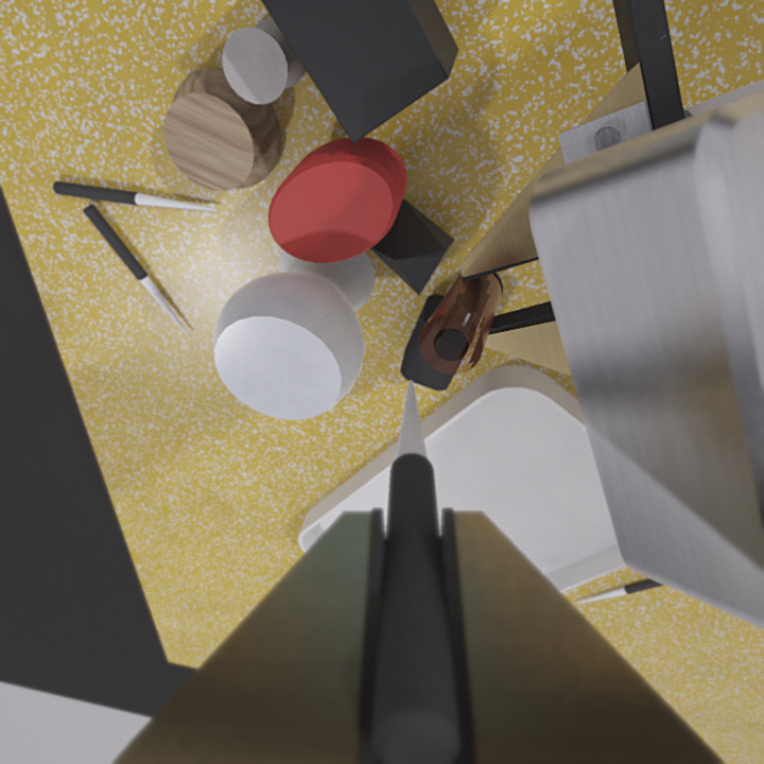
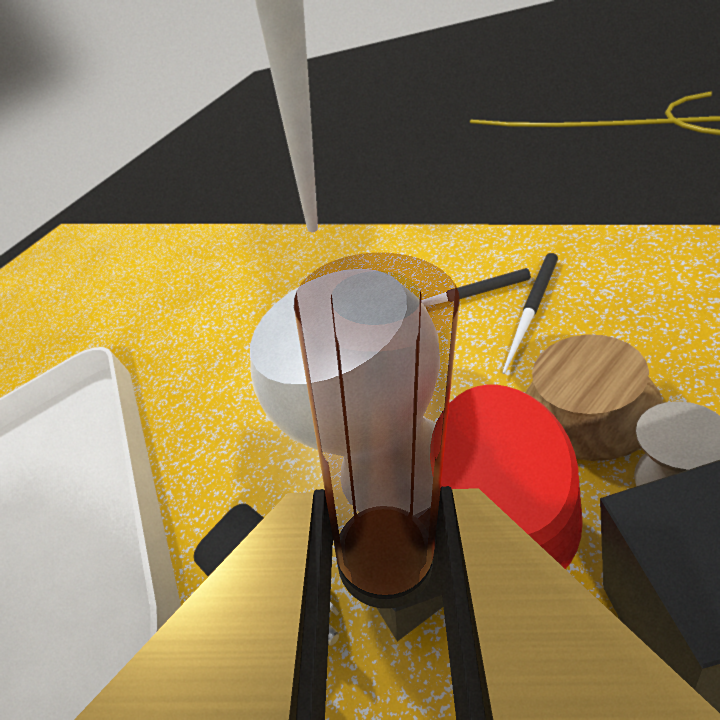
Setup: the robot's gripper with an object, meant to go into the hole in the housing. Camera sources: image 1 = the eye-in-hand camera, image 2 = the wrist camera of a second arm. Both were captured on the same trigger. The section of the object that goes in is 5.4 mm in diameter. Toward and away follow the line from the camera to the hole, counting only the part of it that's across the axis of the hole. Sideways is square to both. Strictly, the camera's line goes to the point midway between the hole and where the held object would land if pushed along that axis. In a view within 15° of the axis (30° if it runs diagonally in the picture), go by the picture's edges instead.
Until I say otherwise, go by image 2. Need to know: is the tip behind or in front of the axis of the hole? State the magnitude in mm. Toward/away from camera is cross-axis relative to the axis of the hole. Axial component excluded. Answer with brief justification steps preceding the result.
Image 2: tip at [312, 228], hole at [375, 296]
Image 1: tip at [410, 382], hole at [450, 345]
Let g be the gap along the axis, d the offset away from image 2's camera, and s the offset to the right in image 2
s ≈ -5.2 mm
In image 2 it looks 7.0 mm out along the axis: 0.81 g + 0.59 d + 0.04 s = 7.0
In image 1 it looks -4.3 mm across the axis (right is positive): -0.68 d - 0.73 s = -4.3
Solving: g = 0.2 mm, d = 11.9 mm
Answer: behind, 11.9 mm

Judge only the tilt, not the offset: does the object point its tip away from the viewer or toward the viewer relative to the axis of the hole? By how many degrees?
away, 15°
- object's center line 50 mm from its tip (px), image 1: [412, 498]
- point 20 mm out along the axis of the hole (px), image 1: [431, 382]
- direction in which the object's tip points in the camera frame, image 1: [0.05, -0.31, 0.95]
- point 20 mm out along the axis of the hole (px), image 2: [366, 11]
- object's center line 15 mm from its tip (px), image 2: [290, 80]
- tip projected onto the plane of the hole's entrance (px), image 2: [312, 231]
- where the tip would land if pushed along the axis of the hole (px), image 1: [411, 381]
